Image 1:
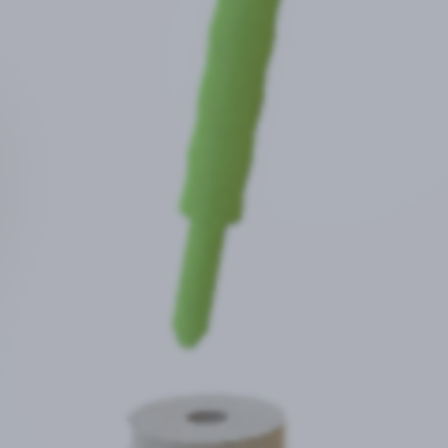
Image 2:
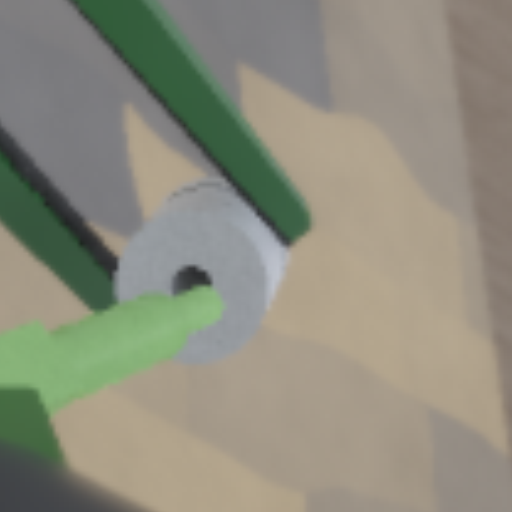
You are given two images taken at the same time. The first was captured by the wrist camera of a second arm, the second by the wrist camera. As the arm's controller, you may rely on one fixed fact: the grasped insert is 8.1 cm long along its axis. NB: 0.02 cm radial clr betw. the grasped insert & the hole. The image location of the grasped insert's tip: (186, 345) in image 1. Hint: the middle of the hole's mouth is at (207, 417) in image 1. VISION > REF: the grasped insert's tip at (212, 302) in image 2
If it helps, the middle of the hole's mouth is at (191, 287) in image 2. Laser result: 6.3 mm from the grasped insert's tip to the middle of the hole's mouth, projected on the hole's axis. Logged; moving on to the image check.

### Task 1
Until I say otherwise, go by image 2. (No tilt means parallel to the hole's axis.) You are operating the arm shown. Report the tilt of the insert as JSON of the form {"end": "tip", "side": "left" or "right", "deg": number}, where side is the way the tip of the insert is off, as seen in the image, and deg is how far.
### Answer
{"end": "tip", "side": "right", "deg": 15.0}
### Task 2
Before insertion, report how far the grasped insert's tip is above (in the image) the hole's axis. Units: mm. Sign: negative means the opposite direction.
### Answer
0
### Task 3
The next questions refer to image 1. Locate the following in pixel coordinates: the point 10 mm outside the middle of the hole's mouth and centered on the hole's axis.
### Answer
(206, 310)
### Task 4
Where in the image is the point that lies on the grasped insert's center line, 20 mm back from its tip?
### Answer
(222, 145)
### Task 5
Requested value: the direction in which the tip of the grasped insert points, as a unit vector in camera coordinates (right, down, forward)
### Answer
[-0.18, 0.94, 0.30]
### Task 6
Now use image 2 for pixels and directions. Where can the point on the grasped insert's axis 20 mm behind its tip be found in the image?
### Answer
(126, 339)
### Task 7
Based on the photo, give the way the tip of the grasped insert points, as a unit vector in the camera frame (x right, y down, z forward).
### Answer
[0.44, 0.03, 0.90]
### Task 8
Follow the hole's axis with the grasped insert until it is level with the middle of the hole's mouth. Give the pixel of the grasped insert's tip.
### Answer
(220, 289)
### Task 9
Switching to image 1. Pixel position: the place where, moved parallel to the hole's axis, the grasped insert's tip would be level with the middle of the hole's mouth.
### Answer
(187, 411)
